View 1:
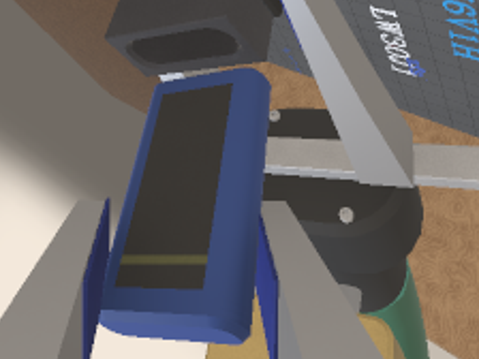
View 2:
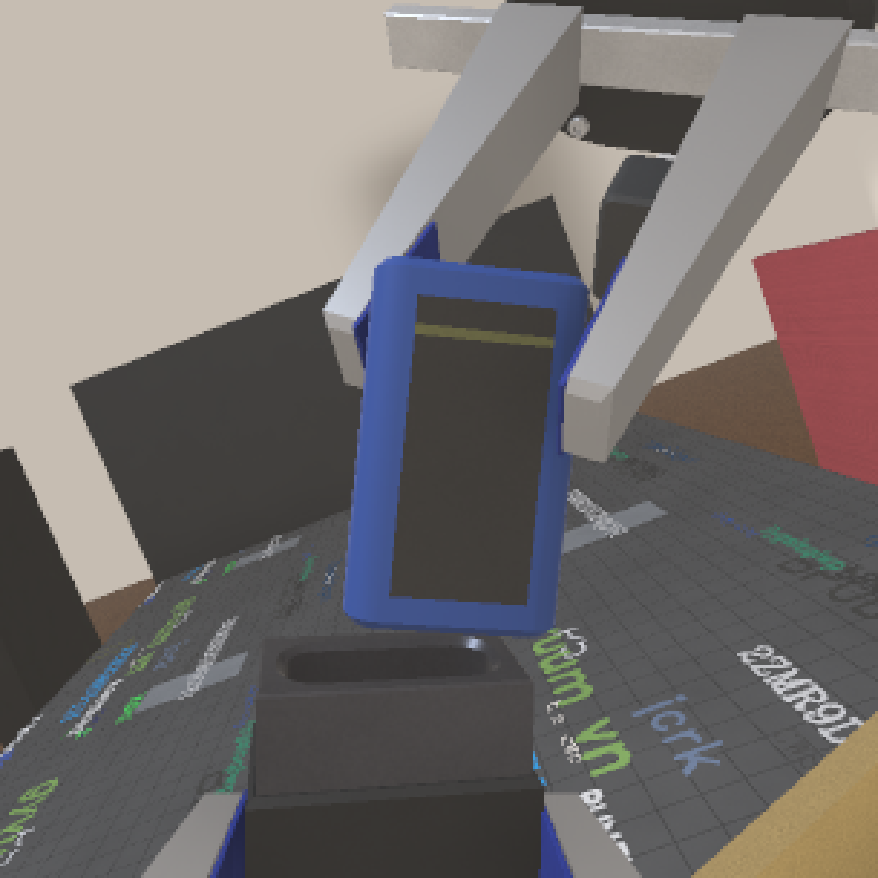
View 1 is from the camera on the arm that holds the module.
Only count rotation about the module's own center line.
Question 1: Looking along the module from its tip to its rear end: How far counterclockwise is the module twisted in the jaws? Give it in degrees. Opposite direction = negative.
-31

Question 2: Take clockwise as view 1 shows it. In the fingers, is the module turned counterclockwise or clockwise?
Counterclockwise

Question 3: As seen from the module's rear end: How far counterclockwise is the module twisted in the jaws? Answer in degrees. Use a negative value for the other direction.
31
